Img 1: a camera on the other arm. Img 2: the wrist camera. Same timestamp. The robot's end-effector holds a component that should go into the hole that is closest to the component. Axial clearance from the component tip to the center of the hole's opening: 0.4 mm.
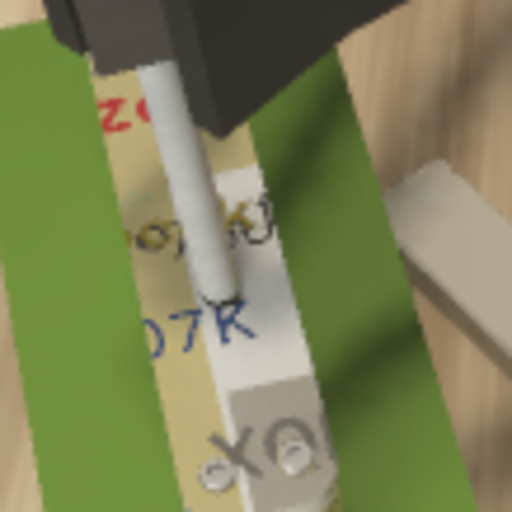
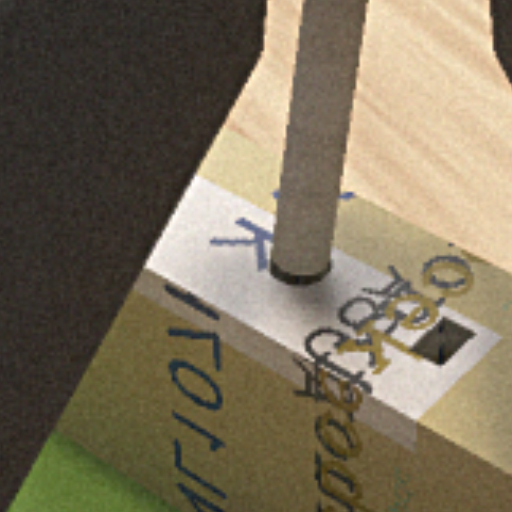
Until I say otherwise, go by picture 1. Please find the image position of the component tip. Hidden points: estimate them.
(221, 289)
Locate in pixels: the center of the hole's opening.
(222, 291)
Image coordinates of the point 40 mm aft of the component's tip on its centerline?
(144, 10)
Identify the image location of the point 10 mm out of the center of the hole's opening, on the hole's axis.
(212, 234)
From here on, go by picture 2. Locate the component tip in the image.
(299, 259)
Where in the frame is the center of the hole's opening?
(300, 264)
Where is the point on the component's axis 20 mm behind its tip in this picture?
(328, 51)
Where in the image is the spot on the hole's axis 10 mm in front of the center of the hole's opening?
(297, 161)
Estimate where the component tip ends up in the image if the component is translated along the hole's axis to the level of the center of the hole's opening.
(299, 263)
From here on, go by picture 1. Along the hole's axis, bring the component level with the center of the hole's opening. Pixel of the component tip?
(221, 291)
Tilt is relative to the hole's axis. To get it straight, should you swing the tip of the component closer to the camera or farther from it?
farther
